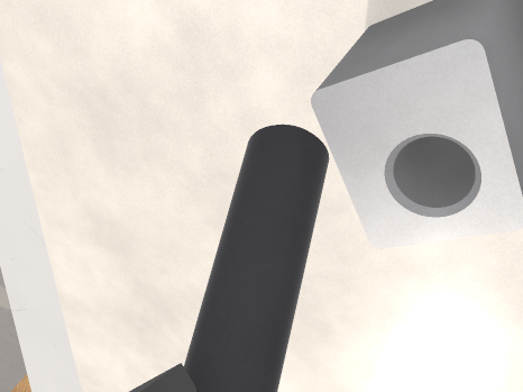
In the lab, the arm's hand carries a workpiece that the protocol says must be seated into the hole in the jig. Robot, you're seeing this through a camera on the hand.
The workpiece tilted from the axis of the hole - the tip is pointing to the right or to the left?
left

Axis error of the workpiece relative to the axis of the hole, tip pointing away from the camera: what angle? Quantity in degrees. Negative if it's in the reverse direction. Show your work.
If it were straight, the workpiece would be seen about 38° from end-on
It's seen about 51° from end-on
Its tail end leans 51 - 38 = 13° further from the camera, so its tip points nearer to the camera
Answer: -13

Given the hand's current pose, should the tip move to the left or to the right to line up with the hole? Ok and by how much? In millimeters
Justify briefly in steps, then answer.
Tip at (289, 149), hole at (431, 177)
Gap along the axis ≈ 19.3 mm
Pushed straight in, it lands at (315, 115)
Its miss has a component of 130.7 px to the left
Scale that way ≈ 3.48 px/mm
Offset = 130.7 / 3.48 = 37.6 mm
Answer: 37.6 mm right

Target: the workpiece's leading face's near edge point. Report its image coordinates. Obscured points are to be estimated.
(301, 127)

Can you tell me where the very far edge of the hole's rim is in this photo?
(409, 204)

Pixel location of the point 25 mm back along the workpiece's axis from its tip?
(269, 225)

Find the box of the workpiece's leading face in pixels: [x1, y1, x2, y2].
[255, 124, 323, 171]

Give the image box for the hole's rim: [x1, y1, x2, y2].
[391, 140, 473, 211]

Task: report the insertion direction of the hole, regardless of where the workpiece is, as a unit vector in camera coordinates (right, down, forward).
[0.47, -0.68, 0.56]

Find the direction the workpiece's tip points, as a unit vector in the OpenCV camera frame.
[0.25, -0.90, 0.36]

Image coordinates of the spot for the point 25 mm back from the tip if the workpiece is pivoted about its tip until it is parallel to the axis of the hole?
(248, 200)

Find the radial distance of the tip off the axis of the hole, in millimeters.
37.6
